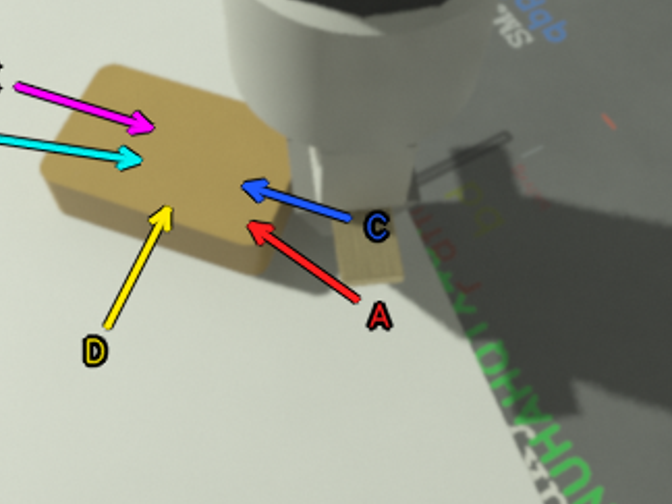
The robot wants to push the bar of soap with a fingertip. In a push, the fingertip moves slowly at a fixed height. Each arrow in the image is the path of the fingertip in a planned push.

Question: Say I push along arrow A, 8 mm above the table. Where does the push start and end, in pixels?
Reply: From (356, 299) to (252, 225)

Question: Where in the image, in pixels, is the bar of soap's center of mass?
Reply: (180, 167)

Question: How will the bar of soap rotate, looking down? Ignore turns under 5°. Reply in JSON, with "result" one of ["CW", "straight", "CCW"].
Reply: {"result": "straight"}
